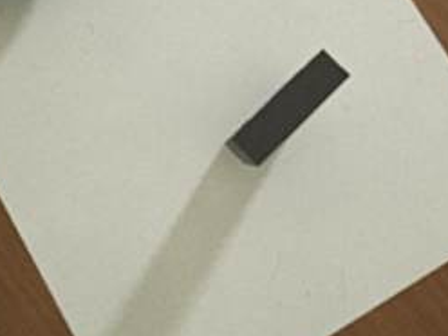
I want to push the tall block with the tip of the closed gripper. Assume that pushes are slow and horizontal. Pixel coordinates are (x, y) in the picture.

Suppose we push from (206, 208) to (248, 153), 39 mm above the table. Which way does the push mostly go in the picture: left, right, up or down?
up

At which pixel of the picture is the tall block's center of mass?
(277, 114)

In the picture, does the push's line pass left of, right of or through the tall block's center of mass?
Through it

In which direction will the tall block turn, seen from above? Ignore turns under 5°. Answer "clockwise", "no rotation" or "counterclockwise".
no rotation
